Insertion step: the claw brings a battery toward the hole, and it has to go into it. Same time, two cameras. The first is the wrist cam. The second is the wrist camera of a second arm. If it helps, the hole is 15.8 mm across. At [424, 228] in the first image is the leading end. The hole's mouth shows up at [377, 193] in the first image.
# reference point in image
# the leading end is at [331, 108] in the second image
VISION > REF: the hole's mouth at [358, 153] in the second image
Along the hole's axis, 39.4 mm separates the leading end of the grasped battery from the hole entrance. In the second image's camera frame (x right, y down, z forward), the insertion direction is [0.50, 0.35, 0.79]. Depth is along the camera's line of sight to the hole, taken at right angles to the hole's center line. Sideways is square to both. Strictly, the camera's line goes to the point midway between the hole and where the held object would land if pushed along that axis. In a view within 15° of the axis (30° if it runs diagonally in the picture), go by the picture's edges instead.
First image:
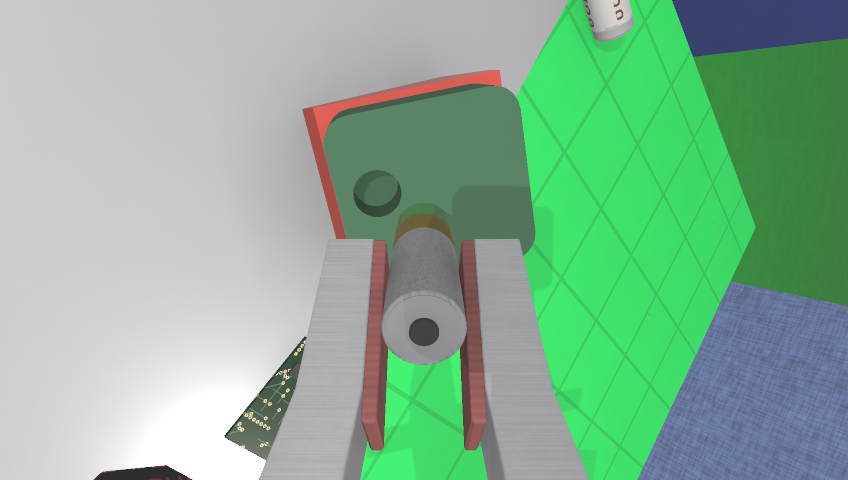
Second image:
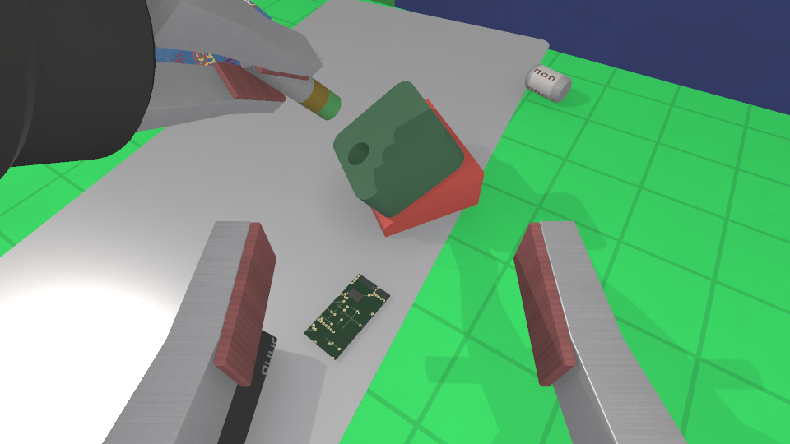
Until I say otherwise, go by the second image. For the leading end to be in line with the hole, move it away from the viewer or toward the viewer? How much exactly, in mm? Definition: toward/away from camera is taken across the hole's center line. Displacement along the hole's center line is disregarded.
away, 4.6 mm
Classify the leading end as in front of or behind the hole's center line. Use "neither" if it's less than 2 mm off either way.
in front
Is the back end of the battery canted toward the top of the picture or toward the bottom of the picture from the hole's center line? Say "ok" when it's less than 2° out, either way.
down
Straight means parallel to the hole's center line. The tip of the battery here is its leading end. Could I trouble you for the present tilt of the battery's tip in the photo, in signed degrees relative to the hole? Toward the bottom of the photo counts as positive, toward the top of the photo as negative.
-8°
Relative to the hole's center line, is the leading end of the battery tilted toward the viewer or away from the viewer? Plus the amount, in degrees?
toward, 1°
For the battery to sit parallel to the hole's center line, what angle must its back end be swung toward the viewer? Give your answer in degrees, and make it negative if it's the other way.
+1
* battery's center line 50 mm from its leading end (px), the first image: [424, 330]
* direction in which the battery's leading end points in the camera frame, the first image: [0.00, -0.36, 0.93]
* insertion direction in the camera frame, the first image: [-0.13, -0.31, 0.94]
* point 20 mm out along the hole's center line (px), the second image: [338, 136]
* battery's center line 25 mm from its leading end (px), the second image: [295, 83]
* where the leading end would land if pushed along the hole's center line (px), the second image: [372, 145]
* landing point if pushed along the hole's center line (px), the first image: [408, 193]
